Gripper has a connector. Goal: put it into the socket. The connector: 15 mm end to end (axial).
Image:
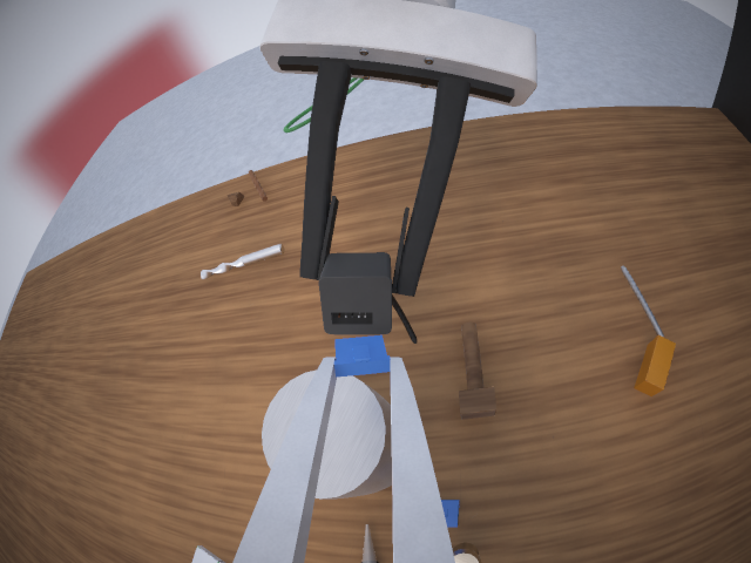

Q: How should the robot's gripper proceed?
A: Swing the connector's back end 8.7° left, pivoting on its leading end. Move the connector 3.9 mm left and 6.6 mm away from the camera. Then slide it straight in.
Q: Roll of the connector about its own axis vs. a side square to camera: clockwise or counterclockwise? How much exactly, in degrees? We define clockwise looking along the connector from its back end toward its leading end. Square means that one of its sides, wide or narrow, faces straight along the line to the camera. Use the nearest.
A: 4.2° clockwise
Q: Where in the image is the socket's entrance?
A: x=351, y=318
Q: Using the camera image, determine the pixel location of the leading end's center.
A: x=358, y=342
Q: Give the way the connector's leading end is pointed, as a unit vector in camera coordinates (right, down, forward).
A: [-0.13, -0.46, 0.88]
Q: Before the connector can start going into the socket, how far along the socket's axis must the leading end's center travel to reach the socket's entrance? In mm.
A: 25.2 mm
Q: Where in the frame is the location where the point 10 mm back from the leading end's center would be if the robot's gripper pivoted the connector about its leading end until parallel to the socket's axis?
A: x=357, y=359
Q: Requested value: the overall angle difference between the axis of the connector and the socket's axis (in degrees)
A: 8.8
